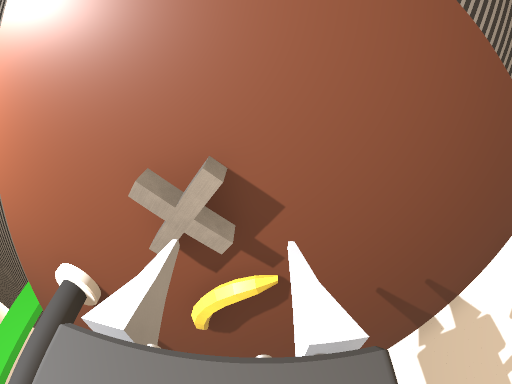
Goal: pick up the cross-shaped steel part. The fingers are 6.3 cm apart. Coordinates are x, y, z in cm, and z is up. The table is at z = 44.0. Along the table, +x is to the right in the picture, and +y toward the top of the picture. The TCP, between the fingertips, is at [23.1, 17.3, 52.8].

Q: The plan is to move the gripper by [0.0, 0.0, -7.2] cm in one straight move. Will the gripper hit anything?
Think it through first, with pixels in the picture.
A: Path of the gripper's tip: [232, 244] to [240, 184]
Height above the table: 8.8 cm to 1.6 cm
After 6.2 cm, a finger hits the cross-shaped steel part at [201, 193].
Answer: Yes.
